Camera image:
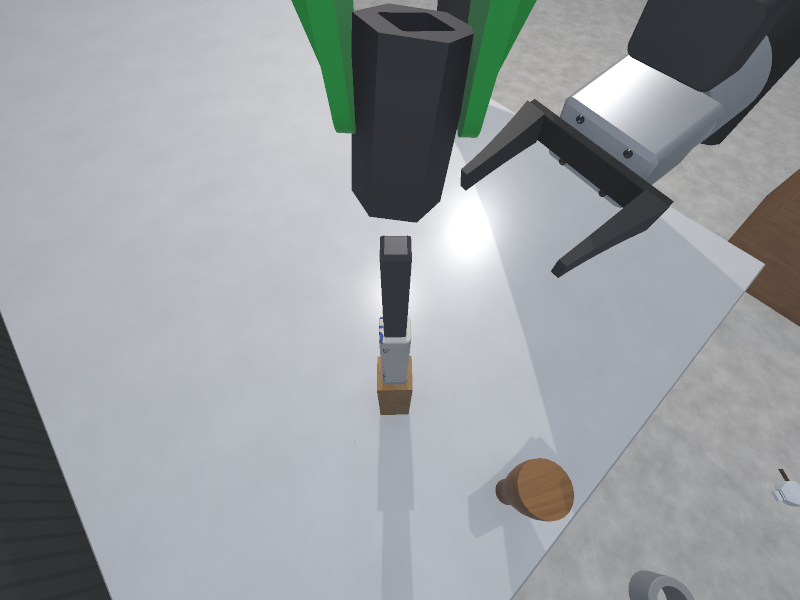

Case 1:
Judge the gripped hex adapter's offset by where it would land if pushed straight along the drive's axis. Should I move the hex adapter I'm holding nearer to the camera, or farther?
I should move it farther.
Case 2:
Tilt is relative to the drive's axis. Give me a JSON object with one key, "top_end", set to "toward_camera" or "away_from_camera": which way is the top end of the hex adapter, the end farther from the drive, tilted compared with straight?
{"top_end": "away_from_camera"}
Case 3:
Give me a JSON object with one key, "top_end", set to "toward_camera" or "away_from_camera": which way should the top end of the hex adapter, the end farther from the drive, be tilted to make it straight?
{"top_end": "toward_camera"}
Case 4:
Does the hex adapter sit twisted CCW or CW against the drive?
It sits twisted 25° CCW.
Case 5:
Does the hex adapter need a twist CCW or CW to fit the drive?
It needs a 25° twist CW.
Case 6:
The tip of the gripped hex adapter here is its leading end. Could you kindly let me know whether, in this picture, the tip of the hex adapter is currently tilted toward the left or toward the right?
The tip is tilted toward the left.
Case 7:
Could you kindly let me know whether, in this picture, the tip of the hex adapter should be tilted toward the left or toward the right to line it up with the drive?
The tip should be tilted toward the right.
